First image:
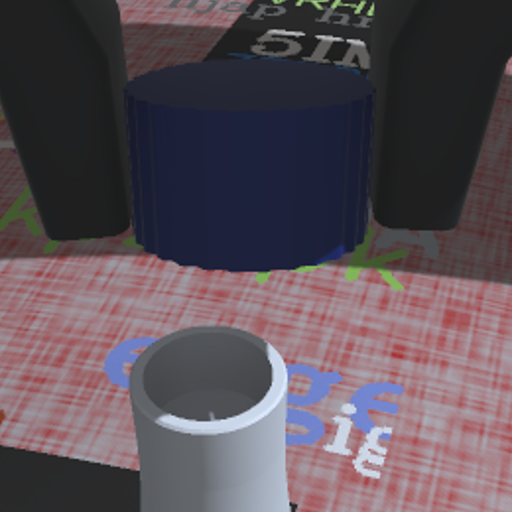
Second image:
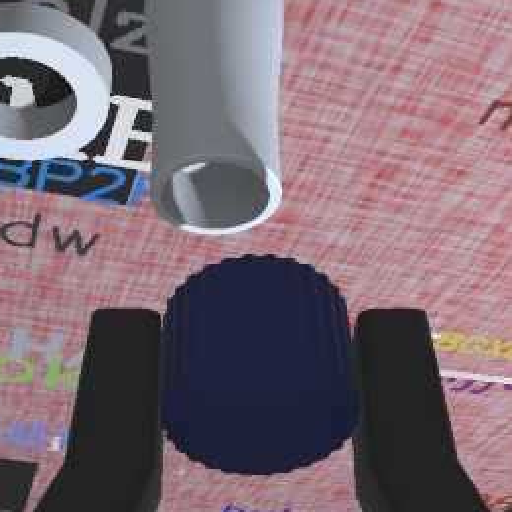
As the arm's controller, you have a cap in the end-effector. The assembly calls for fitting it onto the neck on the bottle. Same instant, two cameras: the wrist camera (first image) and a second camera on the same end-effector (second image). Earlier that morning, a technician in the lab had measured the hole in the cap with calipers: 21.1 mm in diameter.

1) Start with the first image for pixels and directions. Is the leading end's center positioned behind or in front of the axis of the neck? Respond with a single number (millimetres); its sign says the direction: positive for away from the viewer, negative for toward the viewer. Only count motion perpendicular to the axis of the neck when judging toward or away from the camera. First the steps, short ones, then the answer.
The first image: leading end at x=249, y=226, neck at x=207, y=374
The second image: leading end at x=255, y=322, neck at x=215, y=197
Let g be the gap along the axis, d the offset away from the first image's camera, and s the offset to the right in the first image
s ≈ 5.2 mm
In the first image it looks 16.0 mm out along the axis: 0.72 g + 0.69 d - 0.02 s = 16.0
In the second image it looks 16.8 mm out along the axis: 0.78 g - 0.62 d - 0.01 s = 16.8
Solving: g = 22.0 mm, d = 0.4 mm
Answer: +0.4

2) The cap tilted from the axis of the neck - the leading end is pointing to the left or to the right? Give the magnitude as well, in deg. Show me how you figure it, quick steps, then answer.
Leading end at x=249, y=226
10 mm back along its center line: x=249, y=139
If it were straight, that would be at x=249, y=147
The difference has a component of 0.8 px to the right
At about 10.05 px/mm, that's 0.8 / 10.05 = 0.1 mm
Its rear end leans asin(0.1 / 10) = 1° that way, so its leading end points to the left
Answer: left, 1°

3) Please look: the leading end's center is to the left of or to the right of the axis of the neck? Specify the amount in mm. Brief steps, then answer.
Leading end at x=249, y=226, neck at x=207, y=374
Gap along the axis ≈ 21.9 mm
Pushed straight on, it lands at x=250, y=370
Its miss has a component of 42.8 px to the right
Scale that way ≈ 8.19 px/mm
Offset = 42.8 / 8.19 = 5.2 mm
Answer: right, 5.2 mm

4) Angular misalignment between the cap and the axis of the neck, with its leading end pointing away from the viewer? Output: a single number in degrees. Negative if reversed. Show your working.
If it were straight, the cap would be seen about 55° from end-on
It's seen about 68° from end-on
Its rear end leans 68 - 55 = 13° away from the viewer, so its leading end points toward the viewer
Answer: -13
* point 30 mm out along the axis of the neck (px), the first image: x=197, y=167
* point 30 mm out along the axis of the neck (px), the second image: x=217, y=378
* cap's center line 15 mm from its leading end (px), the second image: x=260, y=409
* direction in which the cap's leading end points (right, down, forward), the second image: [-0.02, -0.66, 0.75]
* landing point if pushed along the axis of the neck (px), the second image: x=250, y=194
